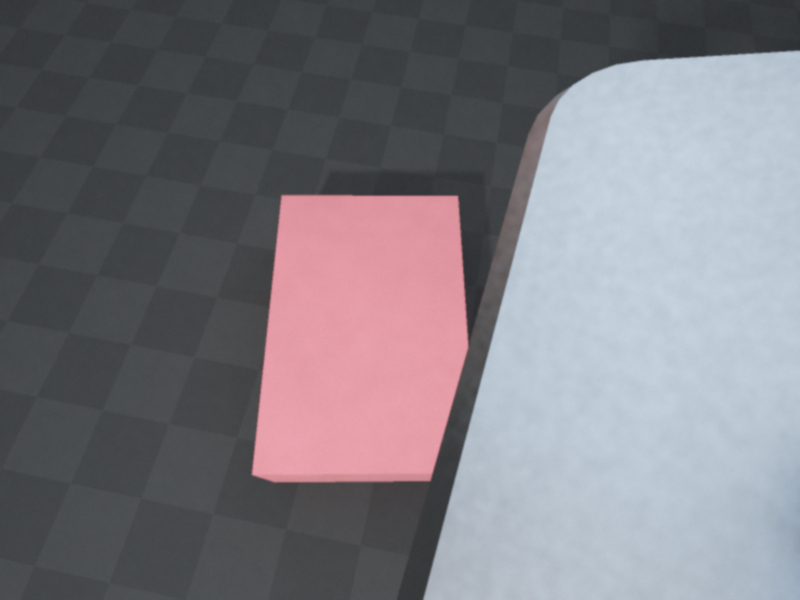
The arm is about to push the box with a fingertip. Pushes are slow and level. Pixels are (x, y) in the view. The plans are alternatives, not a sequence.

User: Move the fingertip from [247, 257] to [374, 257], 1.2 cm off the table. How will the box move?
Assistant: It slides, and turns clockwise by about 30° (seen from above).

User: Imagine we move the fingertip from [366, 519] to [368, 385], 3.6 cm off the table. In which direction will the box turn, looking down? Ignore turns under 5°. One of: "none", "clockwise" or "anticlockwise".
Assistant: none

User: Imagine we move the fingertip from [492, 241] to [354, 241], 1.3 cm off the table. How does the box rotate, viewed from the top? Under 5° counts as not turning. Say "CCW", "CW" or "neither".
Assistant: CCW

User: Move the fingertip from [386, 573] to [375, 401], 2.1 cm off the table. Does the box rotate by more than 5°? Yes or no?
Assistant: No

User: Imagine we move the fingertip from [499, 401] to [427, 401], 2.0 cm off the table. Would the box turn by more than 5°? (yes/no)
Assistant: yes

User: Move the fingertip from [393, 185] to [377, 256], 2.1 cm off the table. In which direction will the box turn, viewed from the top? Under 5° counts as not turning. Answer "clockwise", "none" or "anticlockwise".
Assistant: none
